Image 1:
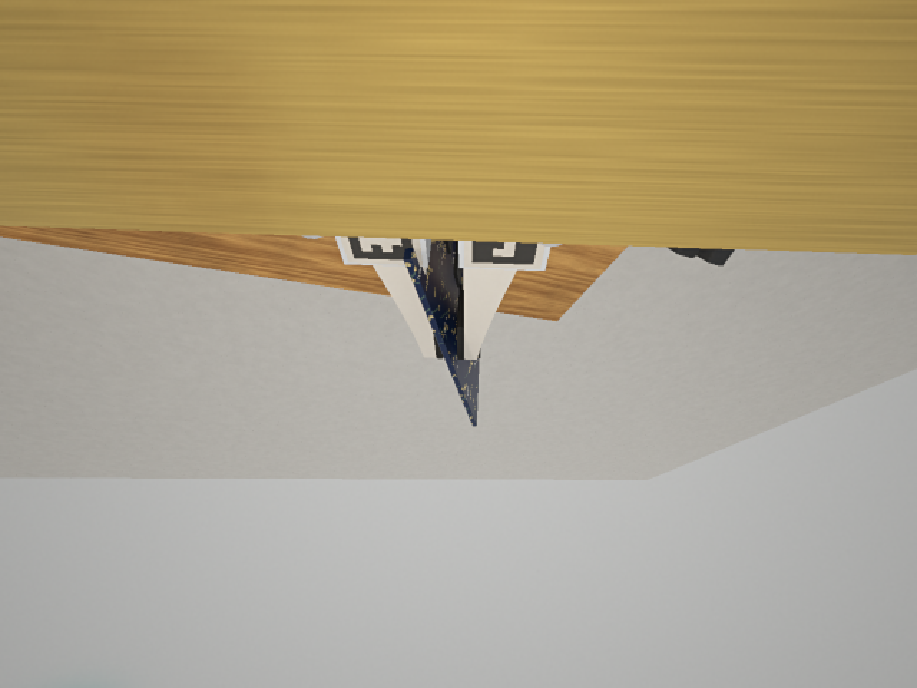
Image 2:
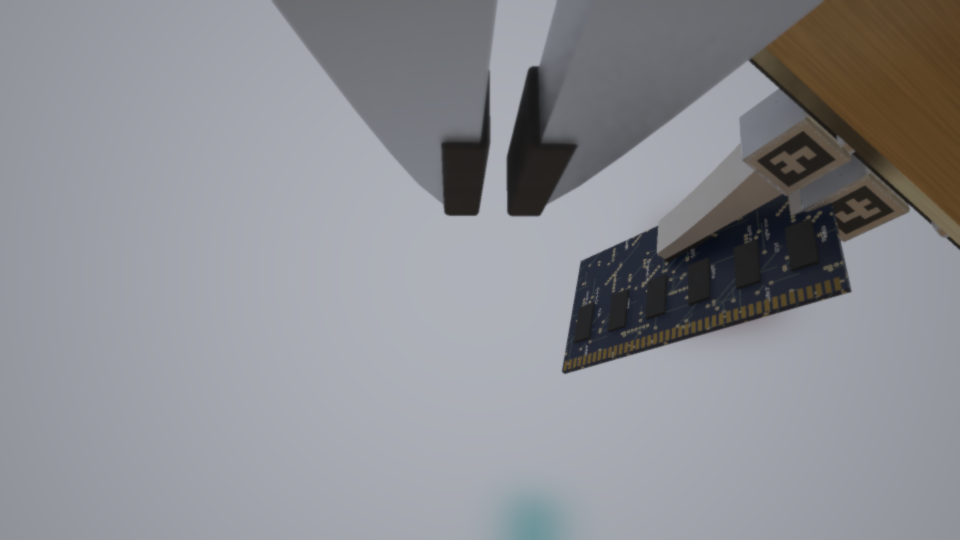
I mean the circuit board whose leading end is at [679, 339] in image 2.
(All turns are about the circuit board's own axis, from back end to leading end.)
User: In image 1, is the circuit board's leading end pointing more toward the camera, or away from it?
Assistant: away
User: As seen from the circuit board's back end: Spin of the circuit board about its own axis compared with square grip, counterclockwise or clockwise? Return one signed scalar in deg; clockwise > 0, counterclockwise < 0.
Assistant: -9
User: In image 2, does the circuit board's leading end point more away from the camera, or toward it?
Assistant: toward
